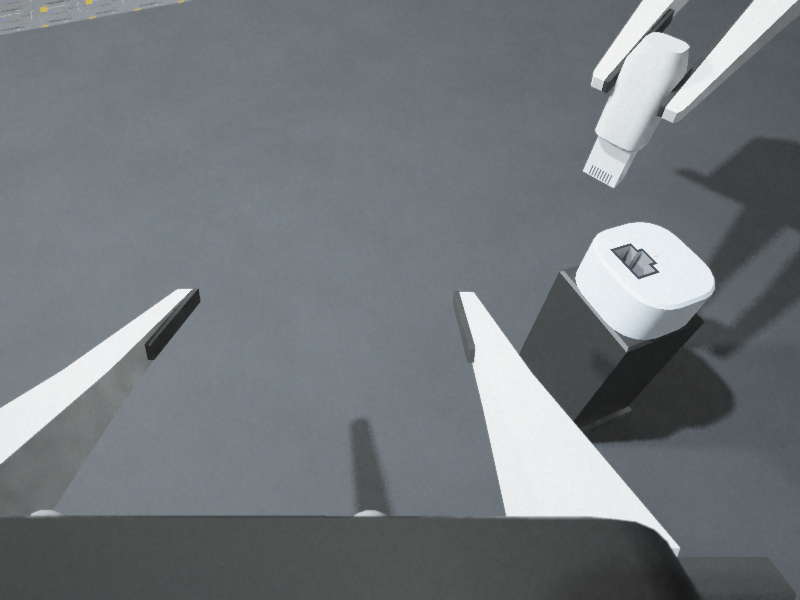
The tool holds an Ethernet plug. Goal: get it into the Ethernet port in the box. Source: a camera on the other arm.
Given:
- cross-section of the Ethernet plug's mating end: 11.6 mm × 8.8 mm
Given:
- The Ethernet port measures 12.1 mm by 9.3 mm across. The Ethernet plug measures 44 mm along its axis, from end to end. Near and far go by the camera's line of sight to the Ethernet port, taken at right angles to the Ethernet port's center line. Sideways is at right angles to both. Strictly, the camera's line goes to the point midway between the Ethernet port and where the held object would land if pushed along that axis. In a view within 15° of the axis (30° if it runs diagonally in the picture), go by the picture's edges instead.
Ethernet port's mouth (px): (634, 260)
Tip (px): (602, 175)
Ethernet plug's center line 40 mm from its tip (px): (659, 57)
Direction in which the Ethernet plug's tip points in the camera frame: [-0.09, 0.63, 0.77]

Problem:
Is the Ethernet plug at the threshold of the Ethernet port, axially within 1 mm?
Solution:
No
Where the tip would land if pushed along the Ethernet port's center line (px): (587, 206)

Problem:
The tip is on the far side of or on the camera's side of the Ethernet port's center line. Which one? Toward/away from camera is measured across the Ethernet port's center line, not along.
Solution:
Far side

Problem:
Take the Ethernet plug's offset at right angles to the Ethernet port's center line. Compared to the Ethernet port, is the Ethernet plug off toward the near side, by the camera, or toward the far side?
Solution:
Toward the far side, 16 mm.

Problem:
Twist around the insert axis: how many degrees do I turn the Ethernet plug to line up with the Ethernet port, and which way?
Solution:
23°, clockwise

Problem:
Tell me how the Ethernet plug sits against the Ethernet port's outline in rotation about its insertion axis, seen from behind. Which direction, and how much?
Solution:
Counterclockwise, 23 degrees
